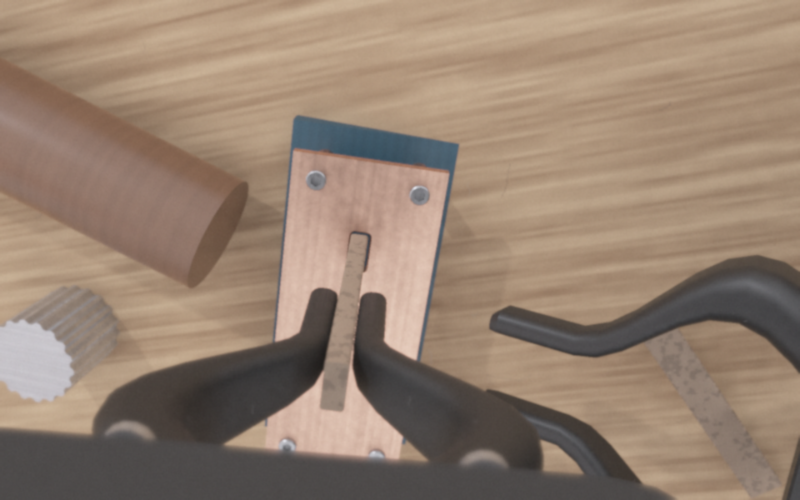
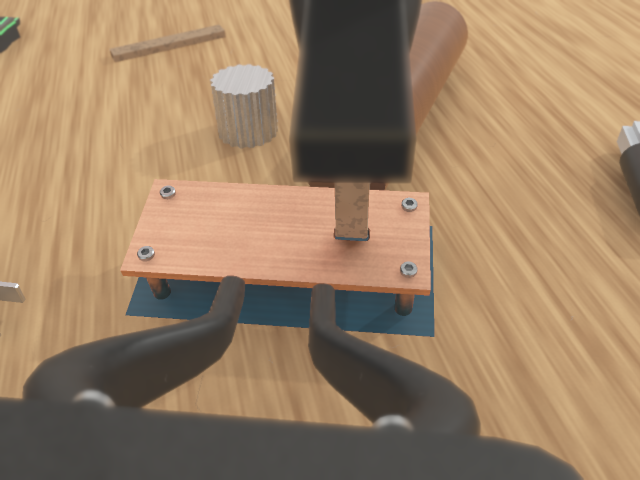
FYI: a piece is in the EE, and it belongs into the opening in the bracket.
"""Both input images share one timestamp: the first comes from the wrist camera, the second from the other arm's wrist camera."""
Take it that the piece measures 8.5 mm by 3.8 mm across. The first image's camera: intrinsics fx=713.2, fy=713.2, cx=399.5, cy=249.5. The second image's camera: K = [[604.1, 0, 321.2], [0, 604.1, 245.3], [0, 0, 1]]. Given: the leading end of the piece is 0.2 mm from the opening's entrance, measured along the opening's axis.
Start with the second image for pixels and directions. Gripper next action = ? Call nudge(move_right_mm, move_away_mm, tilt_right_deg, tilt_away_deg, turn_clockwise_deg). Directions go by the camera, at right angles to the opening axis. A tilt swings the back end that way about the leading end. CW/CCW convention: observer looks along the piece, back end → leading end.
nudge(0.1, -0.2, 0, 0, 0)
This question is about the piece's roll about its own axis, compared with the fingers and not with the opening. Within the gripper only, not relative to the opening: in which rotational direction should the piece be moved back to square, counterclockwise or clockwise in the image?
Counterclockwise
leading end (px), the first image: x=357, y=252
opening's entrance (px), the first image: x=358, y=252
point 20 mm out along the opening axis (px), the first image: x=352, y=289
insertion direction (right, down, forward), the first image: [0.01, -0.36, 0.93]
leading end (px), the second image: x=351, y=232
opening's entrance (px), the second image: x=351, y=233
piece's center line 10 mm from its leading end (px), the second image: x=351, y=207
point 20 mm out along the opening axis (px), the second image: x=352, y=180
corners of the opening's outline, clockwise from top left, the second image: x=335, y=226, x=369, y=228, x=368, y=240, x=334, y=238
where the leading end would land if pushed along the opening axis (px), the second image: x=351, y=232
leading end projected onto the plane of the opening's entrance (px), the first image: x=357, y=252
